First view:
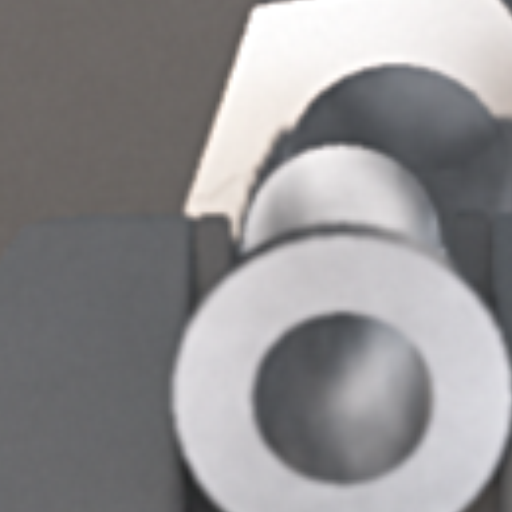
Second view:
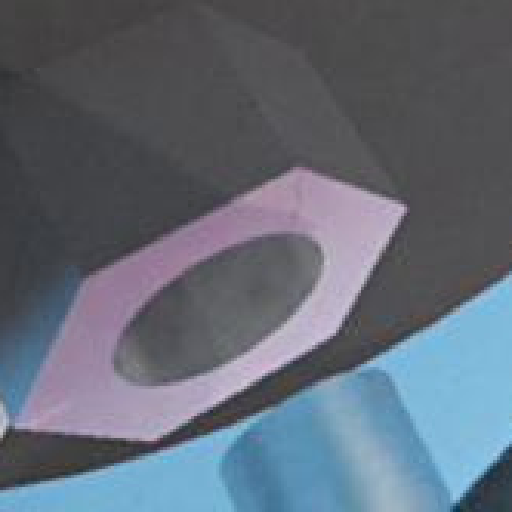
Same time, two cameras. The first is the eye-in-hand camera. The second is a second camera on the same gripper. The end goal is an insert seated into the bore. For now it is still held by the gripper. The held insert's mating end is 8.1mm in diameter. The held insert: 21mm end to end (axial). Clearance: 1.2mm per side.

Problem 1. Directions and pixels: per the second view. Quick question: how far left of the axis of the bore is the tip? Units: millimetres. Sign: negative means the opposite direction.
-1
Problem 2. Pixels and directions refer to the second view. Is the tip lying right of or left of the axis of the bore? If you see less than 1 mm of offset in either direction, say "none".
none
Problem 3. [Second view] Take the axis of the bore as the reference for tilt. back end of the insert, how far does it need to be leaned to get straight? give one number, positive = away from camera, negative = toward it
-3°
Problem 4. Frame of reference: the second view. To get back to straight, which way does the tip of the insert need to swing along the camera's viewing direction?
Away from the camera
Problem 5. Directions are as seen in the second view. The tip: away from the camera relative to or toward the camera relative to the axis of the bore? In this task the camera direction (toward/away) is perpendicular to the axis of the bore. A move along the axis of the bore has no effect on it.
Toward
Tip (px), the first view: [342, 242]
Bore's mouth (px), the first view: [396, 178]
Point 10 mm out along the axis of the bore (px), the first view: [381, 231]
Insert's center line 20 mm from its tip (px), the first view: [342, 394]
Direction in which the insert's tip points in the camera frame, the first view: [0.03, -0.31, 0.95]
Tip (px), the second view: [307, 425]
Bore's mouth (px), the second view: [222, 310]
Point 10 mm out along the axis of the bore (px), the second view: [317, 474]
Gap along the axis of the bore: 9 mm
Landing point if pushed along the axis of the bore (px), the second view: [226, 286]
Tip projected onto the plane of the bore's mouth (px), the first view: [358, 195]
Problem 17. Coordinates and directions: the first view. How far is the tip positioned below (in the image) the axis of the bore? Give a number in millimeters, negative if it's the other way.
1
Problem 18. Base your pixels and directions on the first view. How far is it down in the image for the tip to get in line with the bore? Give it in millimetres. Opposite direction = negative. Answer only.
-1
